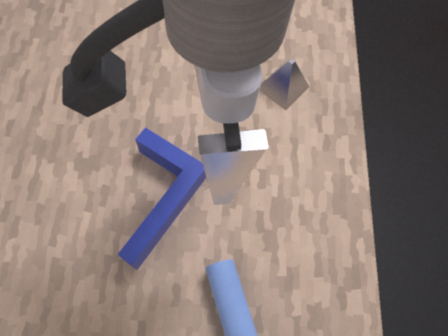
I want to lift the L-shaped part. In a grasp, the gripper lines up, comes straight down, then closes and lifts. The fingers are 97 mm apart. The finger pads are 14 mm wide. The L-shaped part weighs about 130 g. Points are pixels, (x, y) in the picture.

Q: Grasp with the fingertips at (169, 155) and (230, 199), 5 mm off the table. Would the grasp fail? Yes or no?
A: Yes
